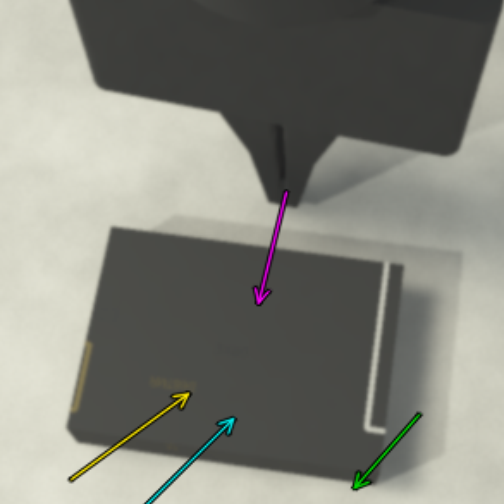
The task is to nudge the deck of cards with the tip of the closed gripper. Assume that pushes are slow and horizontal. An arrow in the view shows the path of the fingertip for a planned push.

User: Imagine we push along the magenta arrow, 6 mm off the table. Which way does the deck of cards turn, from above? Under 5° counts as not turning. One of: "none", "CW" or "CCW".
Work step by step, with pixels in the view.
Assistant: The push goes from [286, 191] to [258, 302].
In the view, it goes mostly down.
The center of mass is at [240, 353]. Projected to the push's height, it's at [241, 357].
The push's line passes through the center of mass.
Pushing down, through the center of mass, slides it with almost no turn.
Answer: none
